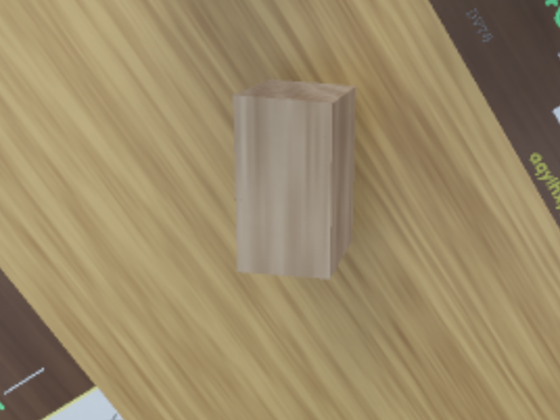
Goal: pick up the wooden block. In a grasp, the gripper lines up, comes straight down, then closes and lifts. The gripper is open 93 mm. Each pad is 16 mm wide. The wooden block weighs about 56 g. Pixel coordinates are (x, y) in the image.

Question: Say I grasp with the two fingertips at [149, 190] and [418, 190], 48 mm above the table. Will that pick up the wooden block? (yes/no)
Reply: no
